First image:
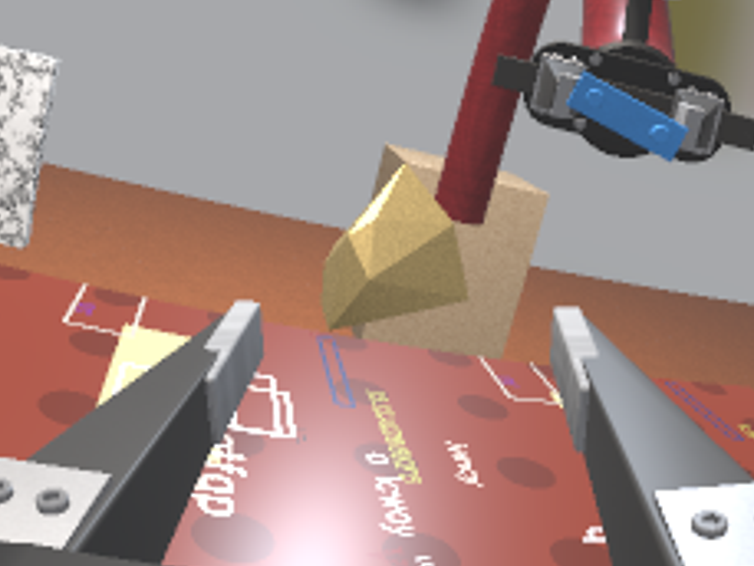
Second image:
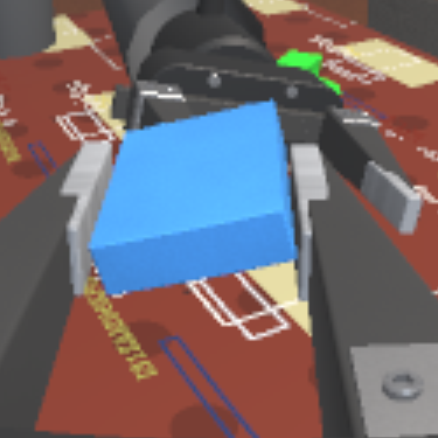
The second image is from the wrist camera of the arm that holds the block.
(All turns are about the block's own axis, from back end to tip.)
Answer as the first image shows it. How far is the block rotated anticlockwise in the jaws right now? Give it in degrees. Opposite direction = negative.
-14
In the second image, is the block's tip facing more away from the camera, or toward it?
Away
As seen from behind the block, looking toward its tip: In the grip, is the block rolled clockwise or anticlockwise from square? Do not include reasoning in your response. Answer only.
Anticlockwise
